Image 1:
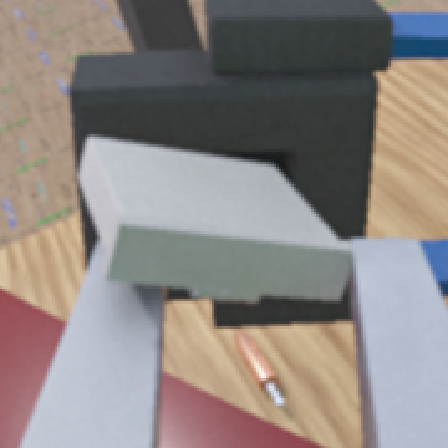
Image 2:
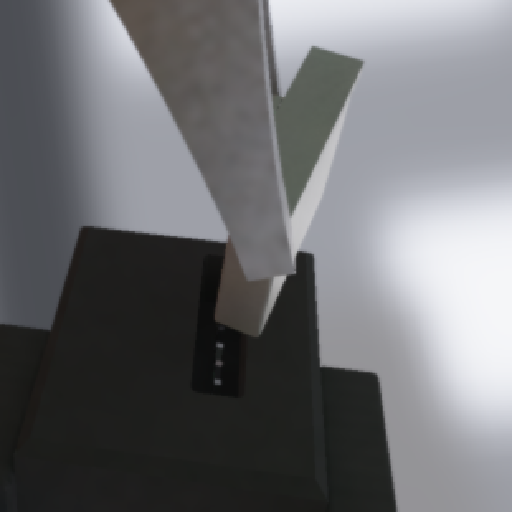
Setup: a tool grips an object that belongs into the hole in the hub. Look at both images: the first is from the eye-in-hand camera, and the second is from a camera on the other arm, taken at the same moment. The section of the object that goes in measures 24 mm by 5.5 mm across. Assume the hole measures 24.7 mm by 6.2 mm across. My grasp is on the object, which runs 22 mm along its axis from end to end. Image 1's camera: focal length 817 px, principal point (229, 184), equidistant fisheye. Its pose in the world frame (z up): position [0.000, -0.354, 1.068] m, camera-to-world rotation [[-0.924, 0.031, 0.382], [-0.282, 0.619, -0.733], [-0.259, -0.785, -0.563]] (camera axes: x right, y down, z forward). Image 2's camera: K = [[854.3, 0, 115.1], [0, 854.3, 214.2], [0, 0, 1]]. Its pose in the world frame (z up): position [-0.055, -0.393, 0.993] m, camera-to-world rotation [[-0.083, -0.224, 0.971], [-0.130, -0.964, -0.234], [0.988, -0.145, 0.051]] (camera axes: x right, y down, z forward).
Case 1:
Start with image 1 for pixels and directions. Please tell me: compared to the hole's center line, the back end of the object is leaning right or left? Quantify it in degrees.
Right, 13°
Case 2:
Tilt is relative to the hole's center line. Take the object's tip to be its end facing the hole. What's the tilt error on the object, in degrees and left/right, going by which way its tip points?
13° left
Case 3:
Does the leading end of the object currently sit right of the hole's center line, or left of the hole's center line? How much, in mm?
Left, 3.0 mm
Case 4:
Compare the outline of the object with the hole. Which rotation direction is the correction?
Counterclockwise
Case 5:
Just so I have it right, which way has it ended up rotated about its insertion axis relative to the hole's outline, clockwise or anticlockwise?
Clockwise
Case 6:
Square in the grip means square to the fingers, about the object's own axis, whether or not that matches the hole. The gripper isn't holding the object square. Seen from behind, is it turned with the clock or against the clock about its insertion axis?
It's turned with the clock.
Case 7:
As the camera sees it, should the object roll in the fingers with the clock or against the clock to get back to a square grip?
against the clock
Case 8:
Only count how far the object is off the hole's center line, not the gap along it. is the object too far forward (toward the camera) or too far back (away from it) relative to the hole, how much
too far forward, 5.1 mm
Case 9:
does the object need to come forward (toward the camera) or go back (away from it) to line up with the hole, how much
back, 5.1 mm
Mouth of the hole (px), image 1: (203, 175)
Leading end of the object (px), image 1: (179, 172)
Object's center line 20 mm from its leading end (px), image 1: (232, 256)
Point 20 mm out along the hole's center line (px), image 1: (216, 256)
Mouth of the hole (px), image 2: (222, 319)
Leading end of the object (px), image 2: (270, 255)
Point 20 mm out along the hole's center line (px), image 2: (242, 189)
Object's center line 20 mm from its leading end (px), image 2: (298, 138)
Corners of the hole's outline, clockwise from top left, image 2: (204, 253), (250, 259), (245, 399), (190, 391)
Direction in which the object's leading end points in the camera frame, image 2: [0.00, 0.64, 0.77]
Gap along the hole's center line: 8.4 mm
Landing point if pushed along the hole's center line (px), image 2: (261, 305)
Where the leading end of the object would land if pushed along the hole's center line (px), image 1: (176, 143)
